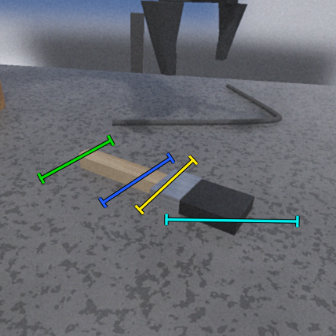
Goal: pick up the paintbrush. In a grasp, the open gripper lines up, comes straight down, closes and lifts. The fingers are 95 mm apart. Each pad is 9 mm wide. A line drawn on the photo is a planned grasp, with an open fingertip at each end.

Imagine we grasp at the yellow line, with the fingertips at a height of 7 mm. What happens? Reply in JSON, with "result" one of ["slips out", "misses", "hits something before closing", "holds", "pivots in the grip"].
{"result": "holds"}
